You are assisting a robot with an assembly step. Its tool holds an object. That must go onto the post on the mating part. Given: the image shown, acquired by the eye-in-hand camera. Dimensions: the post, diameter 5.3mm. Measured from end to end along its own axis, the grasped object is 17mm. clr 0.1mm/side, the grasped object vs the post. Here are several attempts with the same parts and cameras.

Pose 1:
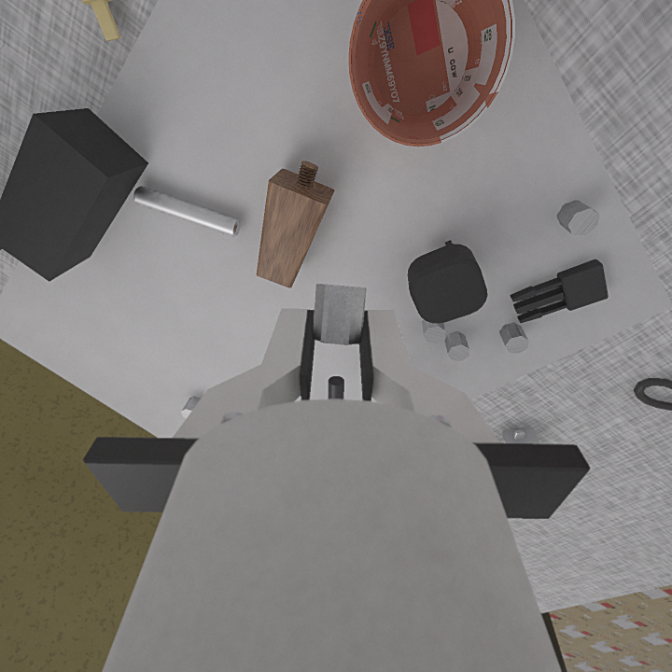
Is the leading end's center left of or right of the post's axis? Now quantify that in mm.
0.0 mm

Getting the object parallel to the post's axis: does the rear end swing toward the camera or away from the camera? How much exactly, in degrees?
Toward, 21°

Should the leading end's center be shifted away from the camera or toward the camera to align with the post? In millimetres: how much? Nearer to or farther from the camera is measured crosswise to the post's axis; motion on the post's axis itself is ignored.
Toward, 1.4 mm

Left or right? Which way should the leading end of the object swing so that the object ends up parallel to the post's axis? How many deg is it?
Right, 4°

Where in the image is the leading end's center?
(336,340)

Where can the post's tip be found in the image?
(336,380)

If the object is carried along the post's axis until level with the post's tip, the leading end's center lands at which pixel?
(336,378)

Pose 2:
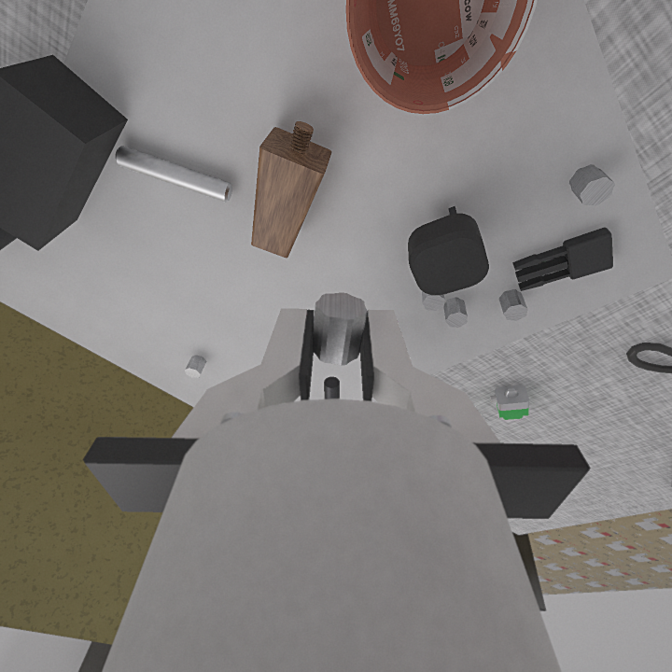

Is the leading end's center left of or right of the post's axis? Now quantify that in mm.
Right, 1.1 mm

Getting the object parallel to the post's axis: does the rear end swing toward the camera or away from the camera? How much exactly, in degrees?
Toward, 3°

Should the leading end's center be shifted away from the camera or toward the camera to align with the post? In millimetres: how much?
Toward, 2.7 mm

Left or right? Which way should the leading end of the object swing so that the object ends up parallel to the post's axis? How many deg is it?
Right, 6°

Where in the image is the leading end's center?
(335,350)

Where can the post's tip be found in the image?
(331,382)

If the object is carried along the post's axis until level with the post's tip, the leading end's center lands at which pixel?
(335,376)

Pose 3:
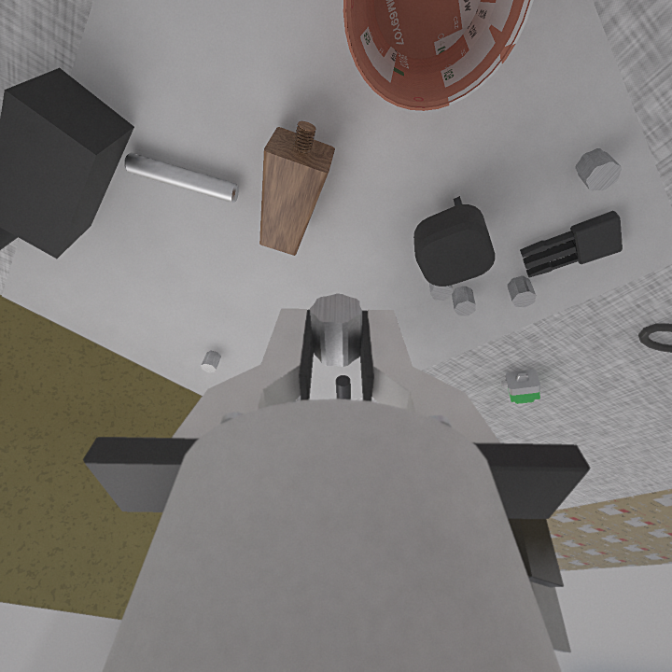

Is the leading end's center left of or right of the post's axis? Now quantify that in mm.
Left, 1.4 mm

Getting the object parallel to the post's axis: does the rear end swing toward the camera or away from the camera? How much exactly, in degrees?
Toward, 2°

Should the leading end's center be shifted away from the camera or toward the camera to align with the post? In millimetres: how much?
Away, 1.1 mm

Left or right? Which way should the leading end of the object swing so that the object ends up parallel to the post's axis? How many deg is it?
Right, 1°

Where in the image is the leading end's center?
(337,351)

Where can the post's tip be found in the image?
(343,380)

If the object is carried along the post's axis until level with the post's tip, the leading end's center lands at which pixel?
(339,383)

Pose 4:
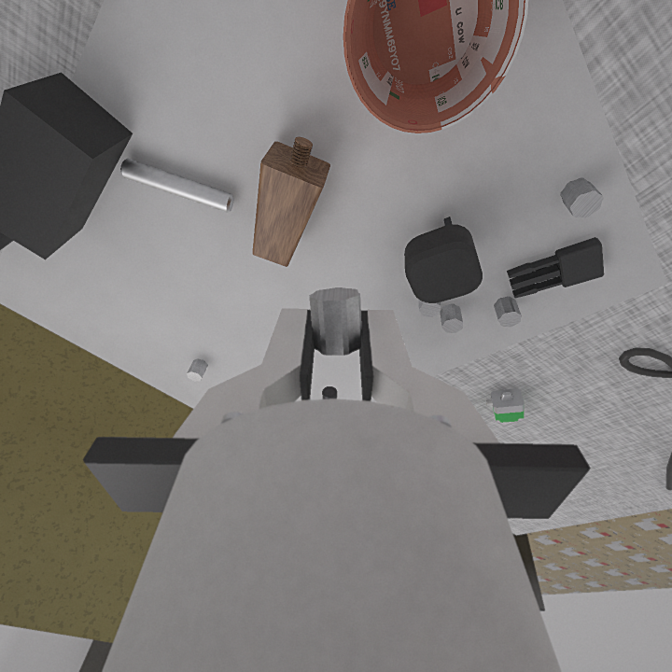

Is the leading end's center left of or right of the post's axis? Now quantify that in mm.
Right, 2.8 mm

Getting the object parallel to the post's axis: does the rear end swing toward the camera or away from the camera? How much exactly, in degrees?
Toward, 18°

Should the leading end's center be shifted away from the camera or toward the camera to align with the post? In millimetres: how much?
Away, 0.3 mm

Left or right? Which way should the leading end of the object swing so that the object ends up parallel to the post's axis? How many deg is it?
Left, 4°

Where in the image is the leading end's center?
(338,346)

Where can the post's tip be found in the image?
(329,391)

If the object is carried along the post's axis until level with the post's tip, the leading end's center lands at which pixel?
(337,392)

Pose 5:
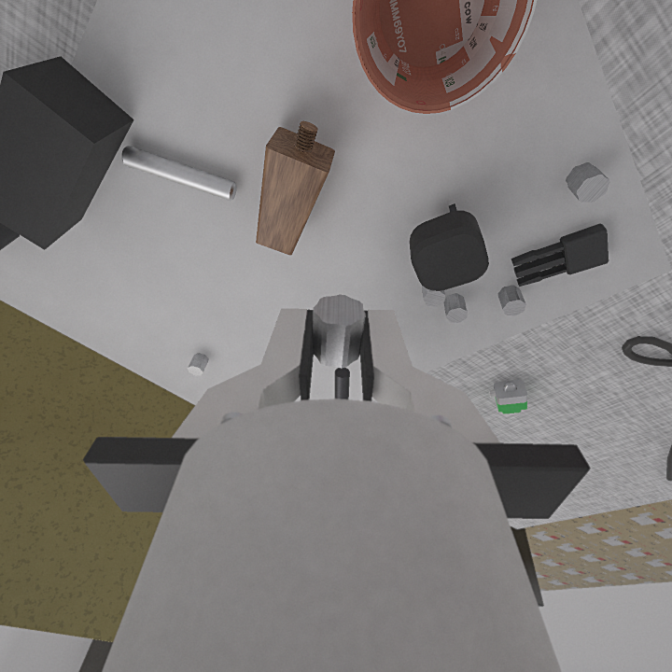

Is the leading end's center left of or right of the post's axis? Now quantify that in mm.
Left, 2.2 mm

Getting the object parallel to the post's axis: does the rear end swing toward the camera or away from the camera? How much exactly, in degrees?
Away, 2°

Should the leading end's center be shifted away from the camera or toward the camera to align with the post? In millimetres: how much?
Away, 2.3 mm

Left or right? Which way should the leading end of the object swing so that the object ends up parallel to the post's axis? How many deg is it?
Right, 3°

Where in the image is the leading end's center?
(336,351)

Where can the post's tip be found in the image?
(342,372)

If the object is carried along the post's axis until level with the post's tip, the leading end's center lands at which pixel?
(335,376)

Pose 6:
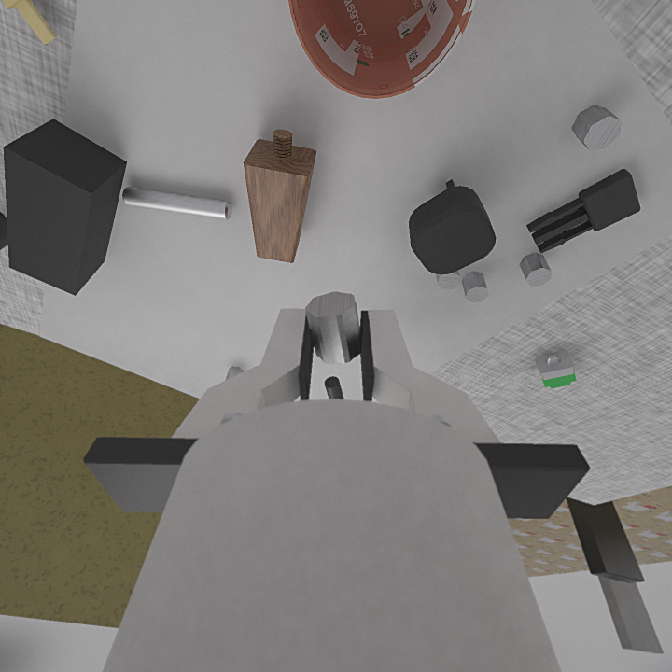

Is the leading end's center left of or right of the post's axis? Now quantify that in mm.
Right, 5.4 mm

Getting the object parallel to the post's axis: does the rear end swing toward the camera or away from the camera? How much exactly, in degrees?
Toward, 6°

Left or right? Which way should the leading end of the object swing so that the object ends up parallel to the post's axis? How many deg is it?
Right, 3°

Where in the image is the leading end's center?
(339,350)

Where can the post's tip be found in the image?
(331,382)

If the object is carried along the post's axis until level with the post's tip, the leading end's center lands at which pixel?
(346,378)

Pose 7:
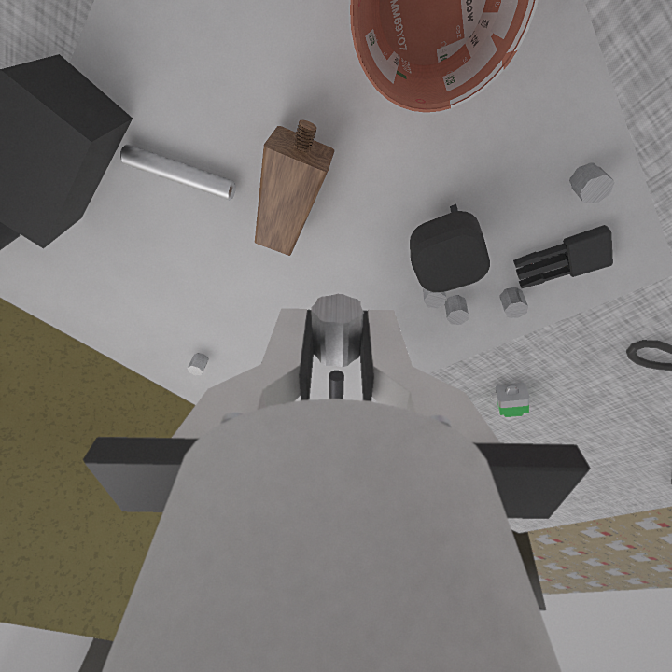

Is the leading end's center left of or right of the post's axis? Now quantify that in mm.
0.0 mm

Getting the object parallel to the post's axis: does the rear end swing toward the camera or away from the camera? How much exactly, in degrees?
0°

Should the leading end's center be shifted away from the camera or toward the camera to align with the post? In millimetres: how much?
0.0 mm

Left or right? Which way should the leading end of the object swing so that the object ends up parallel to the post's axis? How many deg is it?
0°

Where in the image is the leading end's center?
(336,351)

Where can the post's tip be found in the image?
(336,375)

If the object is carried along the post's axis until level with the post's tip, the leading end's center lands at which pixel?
(336,375)

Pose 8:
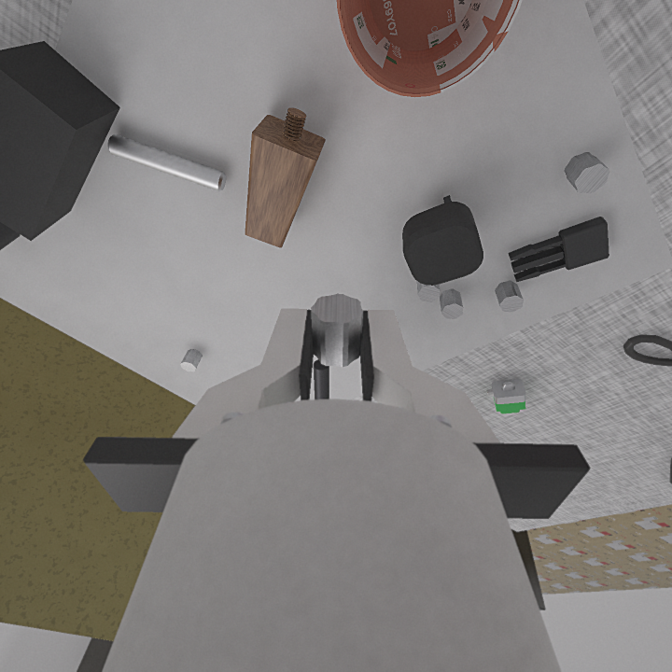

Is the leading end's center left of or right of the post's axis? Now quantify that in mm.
Right, 5.2 mm

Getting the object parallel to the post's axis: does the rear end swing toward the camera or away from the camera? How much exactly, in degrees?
0°

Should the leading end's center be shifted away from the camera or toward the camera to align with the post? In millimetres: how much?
Toward, 0.1 mm

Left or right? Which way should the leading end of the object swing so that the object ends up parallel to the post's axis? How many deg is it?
0°

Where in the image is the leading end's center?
(336,351)

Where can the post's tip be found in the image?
(321,364)

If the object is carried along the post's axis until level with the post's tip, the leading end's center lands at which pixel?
(336,364)
